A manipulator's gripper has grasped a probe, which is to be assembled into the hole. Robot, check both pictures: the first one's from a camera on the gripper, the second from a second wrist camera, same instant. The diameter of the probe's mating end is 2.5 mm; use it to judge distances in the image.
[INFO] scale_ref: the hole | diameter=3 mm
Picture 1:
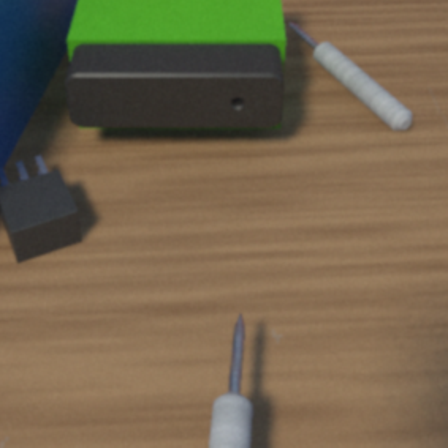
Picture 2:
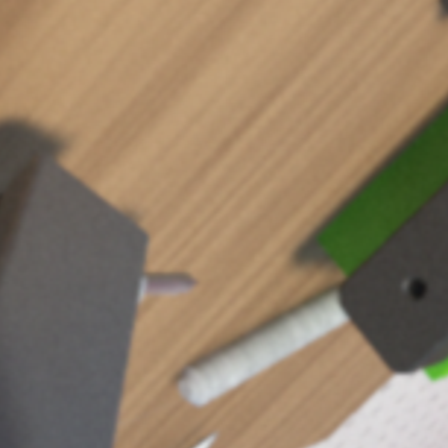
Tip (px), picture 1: [240, 313]
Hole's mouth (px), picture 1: [237, 103]
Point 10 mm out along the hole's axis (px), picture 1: [238, 127]
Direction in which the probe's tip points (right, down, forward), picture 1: [0.09, -0.58, 0.81]
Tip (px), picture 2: [197, 282]
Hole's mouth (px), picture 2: [415, 288]
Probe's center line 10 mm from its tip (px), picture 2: [159, 283]
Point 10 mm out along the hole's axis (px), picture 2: [391, 293]
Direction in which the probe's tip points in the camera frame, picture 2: [0.38, 0.15, 0.91]
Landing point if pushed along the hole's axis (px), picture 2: [388, 254]
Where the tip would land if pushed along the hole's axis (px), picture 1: [236, 123]

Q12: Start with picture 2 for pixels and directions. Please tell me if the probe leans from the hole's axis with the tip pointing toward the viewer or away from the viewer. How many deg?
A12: Away, 4.2°

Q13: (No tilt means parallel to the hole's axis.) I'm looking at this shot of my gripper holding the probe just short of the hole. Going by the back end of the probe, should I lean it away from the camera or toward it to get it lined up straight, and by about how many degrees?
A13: Away from the camera, 4.2°

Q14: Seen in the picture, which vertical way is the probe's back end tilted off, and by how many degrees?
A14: Up, 2.9°

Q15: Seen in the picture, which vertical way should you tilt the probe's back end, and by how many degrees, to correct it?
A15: Down, 2.9°

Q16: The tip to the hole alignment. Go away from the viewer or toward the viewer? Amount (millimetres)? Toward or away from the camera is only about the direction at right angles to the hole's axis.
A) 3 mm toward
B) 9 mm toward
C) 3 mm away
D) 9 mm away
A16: A

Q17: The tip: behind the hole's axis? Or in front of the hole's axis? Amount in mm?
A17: Behind, 3 mm

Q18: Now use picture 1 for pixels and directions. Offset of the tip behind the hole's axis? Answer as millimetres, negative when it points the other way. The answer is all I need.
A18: +7

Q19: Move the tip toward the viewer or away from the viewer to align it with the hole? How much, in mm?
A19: Toward, 7 mm
